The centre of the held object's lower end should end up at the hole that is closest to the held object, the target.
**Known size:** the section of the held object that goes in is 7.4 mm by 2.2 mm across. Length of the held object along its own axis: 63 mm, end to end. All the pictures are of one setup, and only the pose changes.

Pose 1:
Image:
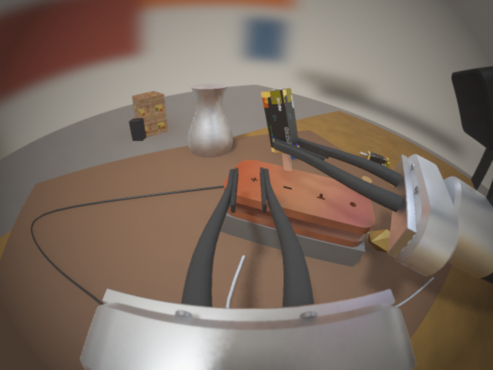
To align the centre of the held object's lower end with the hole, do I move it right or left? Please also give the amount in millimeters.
right, 2.5 mm

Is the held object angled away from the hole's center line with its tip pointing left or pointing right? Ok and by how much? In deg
right, 17°

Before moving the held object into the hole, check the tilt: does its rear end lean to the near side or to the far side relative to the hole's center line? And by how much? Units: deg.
far side, 3°
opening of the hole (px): (287, 187)
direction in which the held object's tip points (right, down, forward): [0.21, 0.86, 0.47]
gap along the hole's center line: 14.7 mm

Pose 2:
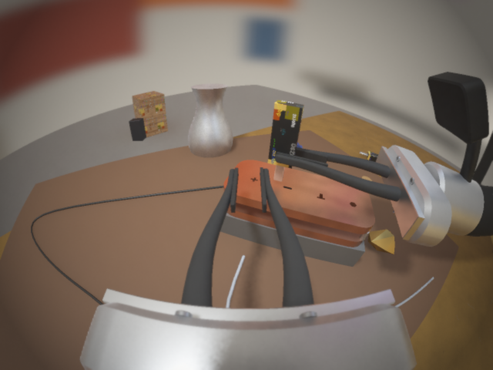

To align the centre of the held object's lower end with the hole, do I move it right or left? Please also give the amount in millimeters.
right, 9.1 mm

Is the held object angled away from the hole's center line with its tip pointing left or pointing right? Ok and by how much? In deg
0°

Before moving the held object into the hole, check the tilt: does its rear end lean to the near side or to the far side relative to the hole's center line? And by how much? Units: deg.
near side, 1°
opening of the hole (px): (287, 187)
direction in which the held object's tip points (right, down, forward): [-0.05, 0.79, 0.62]
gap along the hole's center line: 5.3 mm

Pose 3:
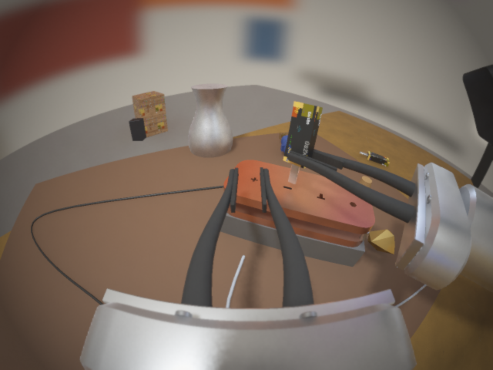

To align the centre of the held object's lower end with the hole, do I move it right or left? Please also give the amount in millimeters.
left, 2.5 mm

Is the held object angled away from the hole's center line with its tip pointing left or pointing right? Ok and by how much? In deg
left, 1°

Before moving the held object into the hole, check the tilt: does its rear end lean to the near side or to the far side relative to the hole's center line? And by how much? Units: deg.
far side, 11°
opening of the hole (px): (287, 187)
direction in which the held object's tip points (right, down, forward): [-0.13, 0.89, 0.44]
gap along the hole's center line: 5.9 mm

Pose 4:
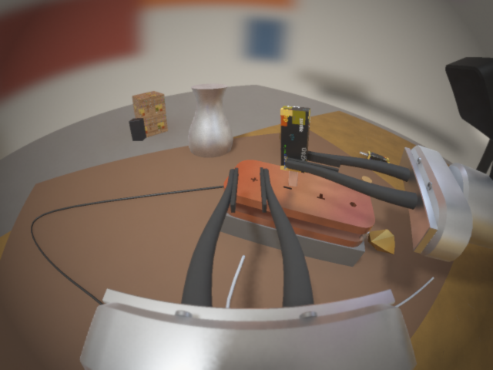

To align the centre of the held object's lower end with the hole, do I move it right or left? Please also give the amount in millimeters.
left, 3.8 mm

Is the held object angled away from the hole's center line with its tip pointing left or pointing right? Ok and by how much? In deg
right, 8°
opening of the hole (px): (287, 187)
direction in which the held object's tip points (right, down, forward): [0.08, 0.81, 0.58]
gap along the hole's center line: 3.5 mm

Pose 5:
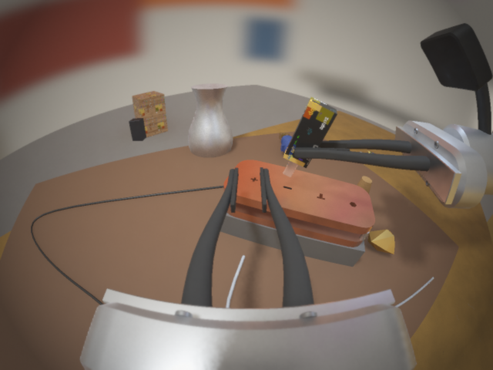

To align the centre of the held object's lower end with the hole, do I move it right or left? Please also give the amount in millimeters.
right, 2.5 mm

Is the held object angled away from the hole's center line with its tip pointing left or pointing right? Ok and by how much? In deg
left, 14°

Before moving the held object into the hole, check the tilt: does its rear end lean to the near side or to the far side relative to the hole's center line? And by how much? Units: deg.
near side, 6°
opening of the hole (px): (287, 187)
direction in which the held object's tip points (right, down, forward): [-0.26, 0.67, 0.70]
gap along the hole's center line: 12.2 mm

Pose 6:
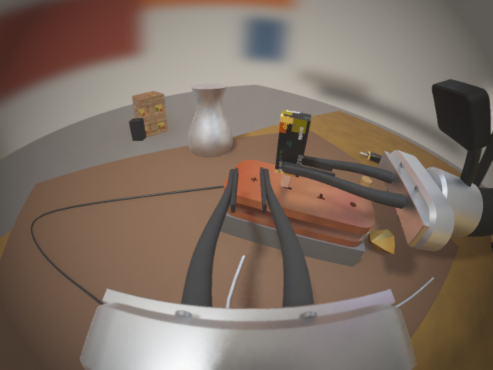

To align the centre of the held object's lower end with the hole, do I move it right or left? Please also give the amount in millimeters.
right, 2.6 mm

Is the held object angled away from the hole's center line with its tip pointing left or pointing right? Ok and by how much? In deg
right, 1°

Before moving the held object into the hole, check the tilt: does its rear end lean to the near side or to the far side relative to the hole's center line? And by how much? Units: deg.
near side, 9°
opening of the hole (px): (287, 187)
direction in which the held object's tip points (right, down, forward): [0.00, 0.70, 0.71]
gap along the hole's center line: 1.5 mm

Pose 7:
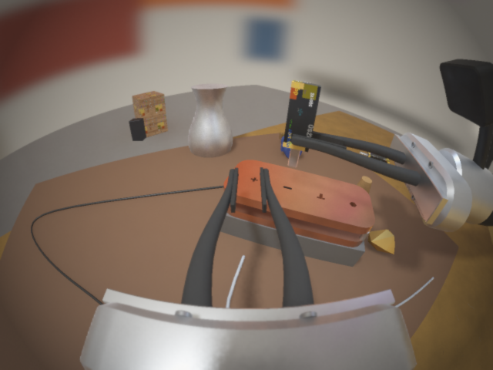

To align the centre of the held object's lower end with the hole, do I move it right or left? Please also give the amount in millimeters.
0.0 mm

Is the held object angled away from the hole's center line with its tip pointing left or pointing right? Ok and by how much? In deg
0°

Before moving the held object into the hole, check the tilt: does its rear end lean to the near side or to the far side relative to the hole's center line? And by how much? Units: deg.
0°
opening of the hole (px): (287, 187)
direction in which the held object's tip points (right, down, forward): [-0.05, 0.80, 0.60]
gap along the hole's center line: 21.2 mm

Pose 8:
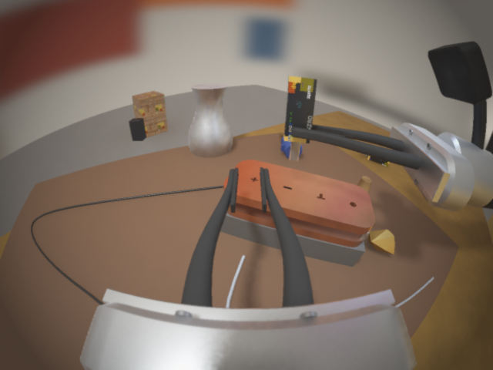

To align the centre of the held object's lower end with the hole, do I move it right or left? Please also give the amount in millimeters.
left, 0.2 mm

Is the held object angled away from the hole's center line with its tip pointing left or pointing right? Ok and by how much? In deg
right, 3°

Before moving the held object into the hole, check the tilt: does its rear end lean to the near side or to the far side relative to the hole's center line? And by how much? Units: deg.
far side, 4°
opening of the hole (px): (287, 187)
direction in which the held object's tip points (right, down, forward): [-0.02, 0.85, 0.53]
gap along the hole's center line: 24.1 mm
